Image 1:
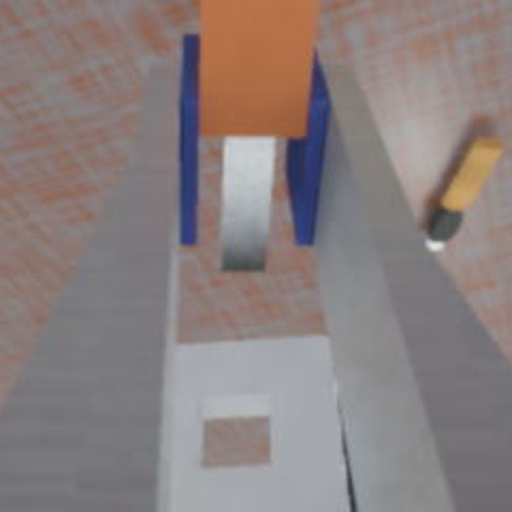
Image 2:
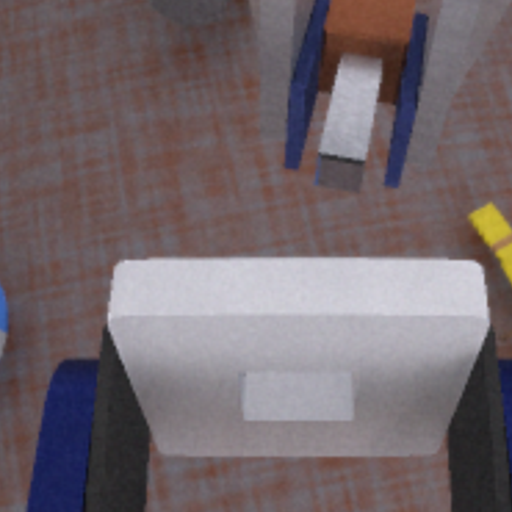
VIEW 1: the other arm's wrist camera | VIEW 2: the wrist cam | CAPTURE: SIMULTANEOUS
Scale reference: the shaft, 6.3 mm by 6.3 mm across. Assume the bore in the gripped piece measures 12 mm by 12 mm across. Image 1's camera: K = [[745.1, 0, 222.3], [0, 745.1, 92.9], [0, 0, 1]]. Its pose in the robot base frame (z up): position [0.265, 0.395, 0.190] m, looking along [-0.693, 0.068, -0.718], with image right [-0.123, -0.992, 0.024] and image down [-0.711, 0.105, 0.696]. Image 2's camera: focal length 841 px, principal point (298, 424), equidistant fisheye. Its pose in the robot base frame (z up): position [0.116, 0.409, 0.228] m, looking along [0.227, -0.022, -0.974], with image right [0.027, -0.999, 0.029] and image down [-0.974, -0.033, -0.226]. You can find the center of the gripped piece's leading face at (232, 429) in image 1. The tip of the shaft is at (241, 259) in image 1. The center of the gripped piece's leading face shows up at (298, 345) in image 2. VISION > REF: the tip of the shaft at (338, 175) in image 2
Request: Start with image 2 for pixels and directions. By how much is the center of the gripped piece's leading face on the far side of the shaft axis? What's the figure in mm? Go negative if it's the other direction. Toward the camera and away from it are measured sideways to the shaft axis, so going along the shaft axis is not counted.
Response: -4.5
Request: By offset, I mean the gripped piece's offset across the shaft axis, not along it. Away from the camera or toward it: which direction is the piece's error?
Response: Toward the camera.
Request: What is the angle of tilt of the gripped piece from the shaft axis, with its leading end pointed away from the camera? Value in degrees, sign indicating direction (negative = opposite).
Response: -5
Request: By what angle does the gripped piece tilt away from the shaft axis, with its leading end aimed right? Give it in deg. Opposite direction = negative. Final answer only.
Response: -10
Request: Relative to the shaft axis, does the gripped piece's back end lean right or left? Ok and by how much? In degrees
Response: Right, 10°
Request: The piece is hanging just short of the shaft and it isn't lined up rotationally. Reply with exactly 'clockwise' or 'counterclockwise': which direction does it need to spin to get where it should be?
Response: clockwise
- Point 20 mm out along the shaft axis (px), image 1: (236, 357)
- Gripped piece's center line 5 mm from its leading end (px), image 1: (236, 447)
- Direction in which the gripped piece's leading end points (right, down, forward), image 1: [-0.15, -0.82, -0.56]
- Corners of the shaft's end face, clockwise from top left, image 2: (321, 158), (360, 165), (356, 192), (317, 186)
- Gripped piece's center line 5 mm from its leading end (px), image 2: (298, 387)
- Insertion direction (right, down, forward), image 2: [0.17, -0.86, 0.48]
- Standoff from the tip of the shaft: 31.1 mm
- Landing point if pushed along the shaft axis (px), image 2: (339, 151)
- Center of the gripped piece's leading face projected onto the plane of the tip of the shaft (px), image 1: (240, 281)
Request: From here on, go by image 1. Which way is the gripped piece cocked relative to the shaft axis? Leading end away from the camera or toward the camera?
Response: Toward
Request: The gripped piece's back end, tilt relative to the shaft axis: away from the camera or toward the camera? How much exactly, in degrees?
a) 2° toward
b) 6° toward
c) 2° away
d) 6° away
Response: d
